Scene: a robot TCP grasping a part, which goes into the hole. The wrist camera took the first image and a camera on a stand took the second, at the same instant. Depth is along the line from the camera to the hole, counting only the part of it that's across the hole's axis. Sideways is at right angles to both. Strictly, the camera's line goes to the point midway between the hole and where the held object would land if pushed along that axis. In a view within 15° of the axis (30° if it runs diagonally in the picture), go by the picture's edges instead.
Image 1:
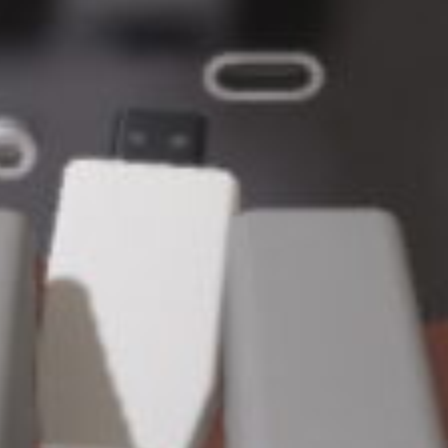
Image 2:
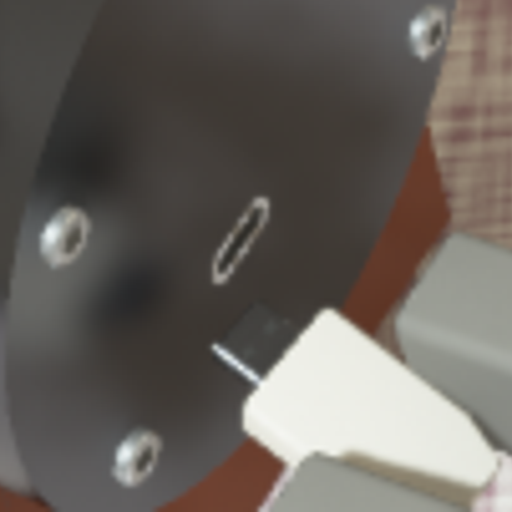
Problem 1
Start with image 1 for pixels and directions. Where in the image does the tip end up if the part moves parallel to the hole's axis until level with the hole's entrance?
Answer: (162, 81)

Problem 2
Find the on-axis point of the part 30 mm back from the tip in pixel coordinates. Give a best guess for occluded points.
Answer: (118, 430)

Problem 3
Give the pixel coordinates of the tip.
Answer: (162, 117)

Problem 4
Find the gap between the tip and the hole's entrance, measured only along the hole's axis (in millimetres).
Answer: 5 mm

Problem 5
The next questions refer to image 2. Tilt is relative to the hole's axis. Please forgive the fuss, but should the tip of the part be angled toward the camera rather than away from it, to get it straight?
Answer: No

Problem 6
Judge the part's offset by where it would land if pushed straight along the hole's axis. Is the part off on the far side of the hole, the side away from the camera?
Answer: No

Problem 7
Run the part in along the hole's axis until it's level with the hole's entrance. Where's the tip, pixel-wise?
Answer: (194, 309)

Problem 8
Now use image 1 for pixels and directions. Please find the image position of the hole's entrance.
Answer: (263, 76)

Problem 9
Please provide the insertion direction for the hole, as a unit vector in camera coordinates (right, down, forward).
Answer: [0.00, -0.49, 0.87]

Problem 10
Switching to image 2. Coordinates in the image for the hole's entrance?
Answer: (239, 239)

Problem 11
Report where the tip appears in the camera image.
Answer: (234, 326)

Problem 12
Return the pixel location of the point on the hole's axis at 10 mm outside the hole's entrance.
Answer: (314, 271)

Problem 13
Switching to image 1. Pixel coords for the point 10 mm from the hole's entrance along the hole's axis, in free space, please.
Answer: (268, 143)

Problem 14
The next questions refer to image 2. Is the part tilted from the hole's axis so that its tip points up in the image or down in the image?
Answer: Up

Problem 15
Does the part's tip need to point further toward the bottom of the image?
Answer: Yes

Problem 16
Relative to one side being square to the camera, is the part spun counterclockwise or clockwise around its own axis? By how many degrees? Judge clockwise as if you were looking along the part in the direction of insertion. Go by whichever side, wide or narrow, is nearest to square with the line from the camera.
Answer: Can't tell exactly from this view: somewhere between 28° clockwise and 1° counterclockwise. A closer look or another angle would help.

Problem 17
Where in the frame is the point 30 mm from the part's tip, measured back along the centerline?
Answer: (448, 493)

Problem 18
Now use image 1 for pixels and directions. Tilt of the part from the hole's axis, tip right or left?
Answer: Right

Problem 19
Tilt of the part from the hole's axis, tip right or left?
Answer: Right
